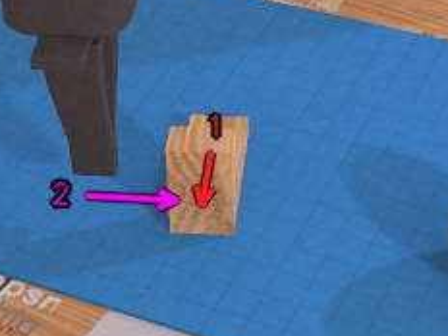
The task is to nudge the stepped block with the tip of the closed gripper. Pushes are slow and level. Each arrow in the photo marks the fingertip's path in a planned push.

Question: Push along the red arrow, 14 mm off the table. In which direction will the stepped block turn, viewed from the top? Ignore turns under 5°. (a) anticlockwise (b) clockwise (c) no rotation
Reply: c
